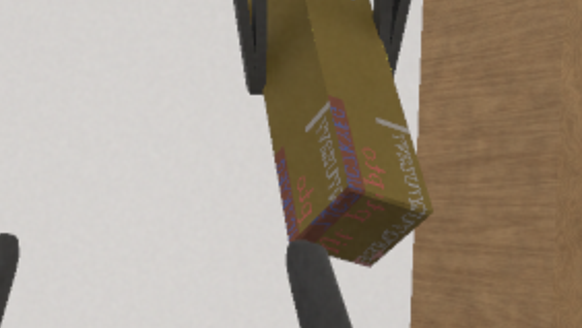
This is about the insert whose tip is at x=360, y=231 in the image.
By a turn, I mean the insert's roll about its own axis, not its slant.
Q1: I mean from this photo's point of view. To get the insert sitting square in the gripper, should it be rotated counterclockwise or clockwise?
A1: counterclockwise
